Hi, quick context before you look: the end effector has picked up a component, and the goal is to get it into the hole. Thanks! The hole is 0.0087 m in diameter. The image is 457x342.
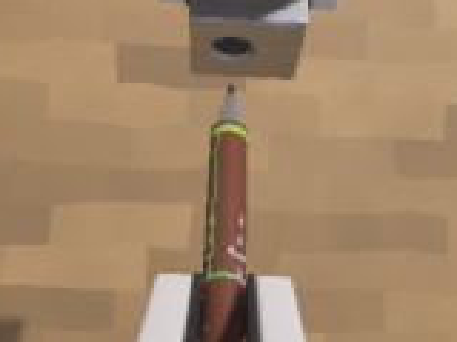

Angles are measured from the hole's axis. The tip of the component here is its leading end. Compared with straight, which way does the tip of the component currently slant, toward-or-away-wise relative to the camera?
Away from the camera

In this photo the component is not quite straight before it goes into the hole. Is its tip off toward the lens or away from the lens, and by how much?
Away from the lens, 25°
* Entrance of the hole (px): [232, 49]
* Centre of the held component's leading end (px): [231, 85]
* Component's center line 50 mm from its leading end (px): [224, 273]
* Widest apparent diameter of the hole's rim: 41 px
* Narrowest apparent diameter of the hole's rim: 19 px
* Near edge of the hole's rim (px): [232, 39]
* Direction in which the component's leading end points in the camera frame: [-0.03, -0.71, 0.71]
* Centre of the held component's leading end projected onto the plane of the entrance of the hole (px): [232, 49]
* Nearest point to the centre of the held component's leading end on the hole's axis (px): [231, 85]
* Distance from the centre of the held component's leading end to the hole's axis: 0.1 mm
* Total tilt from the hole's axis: 25°
